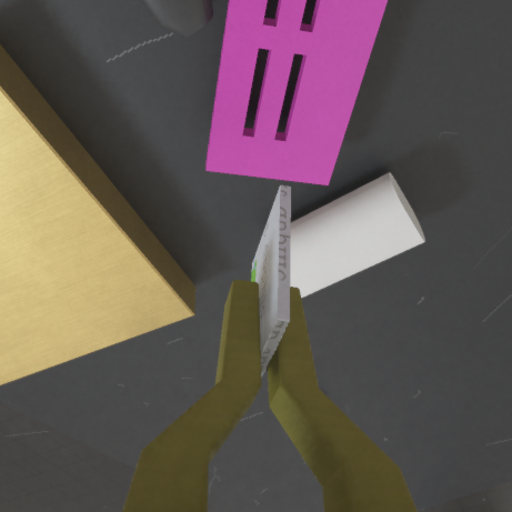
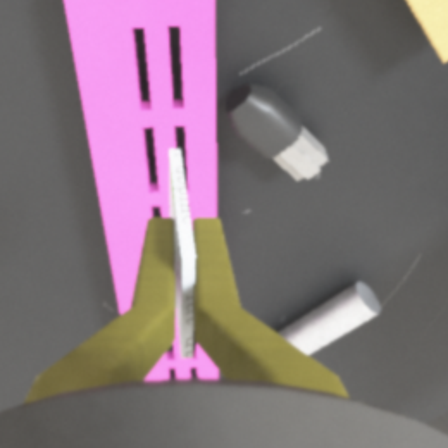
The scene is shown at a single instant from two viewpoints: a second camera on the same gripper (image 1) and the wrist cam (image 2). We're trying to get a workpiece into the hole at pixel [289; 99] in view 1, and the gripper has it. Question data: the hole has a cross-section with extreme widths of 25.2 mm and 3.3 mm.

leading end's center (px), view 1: x=270, y=227
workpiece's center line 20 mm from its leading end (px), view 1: x=267, y=304
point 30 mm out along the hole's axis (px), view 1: x=300, y=165
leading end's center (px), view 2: x=174, y=198
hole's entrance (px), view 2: x=142, y=71
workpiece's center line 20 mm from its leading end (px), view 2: x=182, y=263
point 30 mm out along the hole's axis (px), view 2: x=138, y=138
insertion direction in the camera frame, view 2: [-0.01, -0.68, 0.73]
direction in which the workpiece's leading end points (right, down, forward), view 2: [-0.06, -0.59, 0.80]
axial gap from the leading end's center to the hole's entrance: 52.5 mm
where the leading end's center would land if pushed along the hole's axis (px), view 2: x=173, y=66
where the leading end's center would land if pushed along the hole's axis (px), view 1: x=258, y=98

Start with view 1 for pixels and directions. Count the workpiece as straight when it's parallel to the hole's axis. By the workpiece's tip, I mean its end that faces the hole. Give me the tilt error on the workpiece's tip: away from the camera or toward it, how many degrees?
Toward the camera, 5°

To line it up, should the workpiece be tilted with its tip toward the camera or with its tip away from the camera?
Tilt it 5° with its tip away from the camera.

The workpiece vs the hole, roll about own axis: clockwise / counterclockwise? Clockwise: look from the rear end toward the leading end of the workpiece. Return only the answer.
clockwise

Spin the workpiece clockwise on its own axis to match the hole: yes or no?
no

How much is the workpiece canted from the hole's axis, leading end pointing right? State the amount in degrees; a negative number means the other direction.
5

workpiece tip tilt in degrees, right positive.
5

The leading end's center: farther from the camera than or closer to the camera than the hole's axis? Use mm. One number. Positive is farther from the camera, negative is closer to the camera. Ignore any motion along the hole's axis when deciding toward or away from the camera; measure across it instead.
-1.7

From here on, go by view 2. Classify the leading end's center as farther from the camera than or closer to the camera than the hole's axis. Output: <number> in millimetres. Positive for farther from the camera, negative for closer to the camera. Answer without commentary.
-1.6

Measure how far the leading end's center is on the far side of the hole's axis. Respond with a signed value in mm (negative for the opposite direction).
-1.6

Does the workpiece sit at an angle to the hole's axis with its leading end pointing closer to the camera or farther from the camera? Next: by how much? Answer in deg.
6 deg farther

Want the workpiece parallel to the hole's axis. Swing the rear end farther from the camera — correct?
yes

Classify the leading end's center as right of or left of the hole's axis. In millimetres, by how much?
8.2 mm right

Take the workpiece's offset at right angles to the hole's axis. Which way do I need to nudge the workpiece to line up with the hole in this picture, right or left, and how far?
Left, 8.2 mm

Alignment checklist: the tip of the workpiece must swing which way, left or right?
right

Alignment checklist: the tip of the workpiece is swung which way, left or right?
left
